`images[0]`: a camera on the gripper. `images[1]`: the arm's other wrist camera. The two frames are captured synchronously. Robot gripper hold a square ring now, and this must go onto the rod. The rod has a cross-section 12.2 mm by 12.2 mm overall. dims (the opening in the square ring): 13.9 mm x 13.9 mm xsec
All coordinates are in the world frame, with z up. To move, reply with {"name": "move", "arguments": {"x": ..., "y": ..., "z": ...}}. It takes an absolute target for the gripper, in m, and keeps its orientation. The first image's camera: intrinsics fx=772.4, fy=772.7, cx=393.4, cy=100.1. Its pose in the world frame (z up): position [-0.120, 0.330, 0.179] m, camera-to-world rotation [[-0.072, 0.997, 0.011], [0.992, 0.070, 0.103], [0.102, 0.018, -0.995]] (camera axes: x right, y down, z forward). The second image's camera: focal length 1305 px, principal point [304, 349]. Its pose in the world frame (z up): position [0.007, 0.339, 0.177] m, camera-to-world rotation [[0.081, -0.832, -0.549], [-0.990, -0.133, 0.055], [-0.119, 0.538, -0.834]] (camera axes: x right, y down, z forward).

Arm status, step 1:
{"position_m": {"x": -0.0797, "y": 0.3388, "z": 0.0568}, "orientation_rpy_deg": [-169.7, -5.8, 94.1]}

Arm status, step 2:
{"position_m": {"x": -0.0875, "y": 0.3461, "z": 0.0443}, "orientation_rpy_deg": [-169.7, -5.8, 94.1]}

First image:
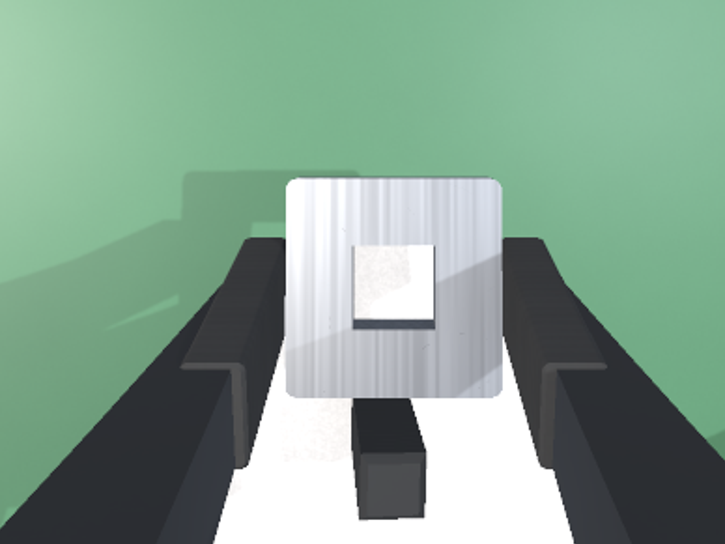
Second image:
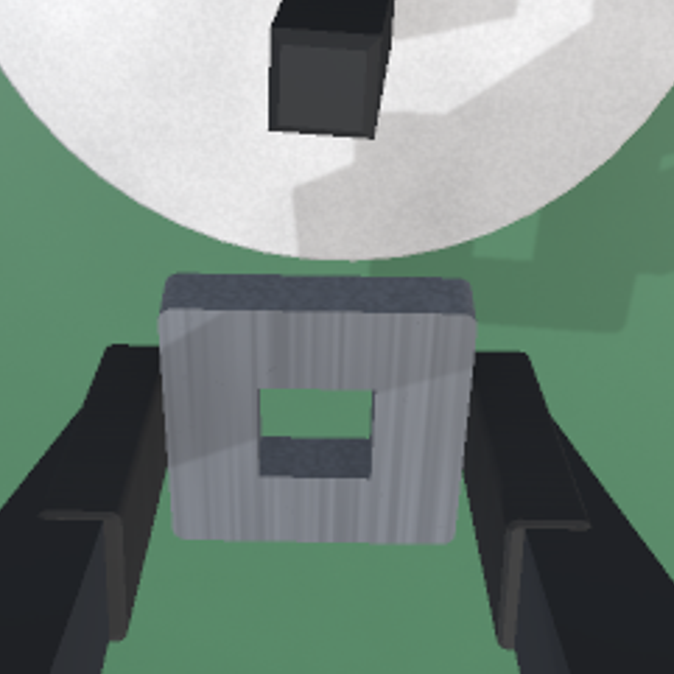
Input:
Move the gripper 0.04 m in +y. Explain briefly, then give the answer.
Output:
Now at {"x": -0.0875, "y": 0.3461, "z": 0.0443}
Move by {"x": 0.0000, "y": 0.0400, "z": 0.0000}
x: -0.0875 + 0.0000 = -0.0875
y: 0.3461 + 0.0400 = 0.3861
z: 0.0443 + 0.0000 = 0.0443
Answer: {"name": "move", "arguments": {"x": -0.0875, "y": 0.3861, "z": 0.0443}}
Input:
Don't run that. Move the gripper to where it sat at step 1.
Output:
{"name": "move", "arguments": {"x": -0.0797, "y": 0.3388, "z": 0.0568}}
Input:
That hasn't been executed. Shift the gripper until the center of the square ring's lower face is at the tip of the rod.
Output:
{"name": "move", "arguments": {"x": -0.0485, "y": 0.3492, "z": 0.0413}}
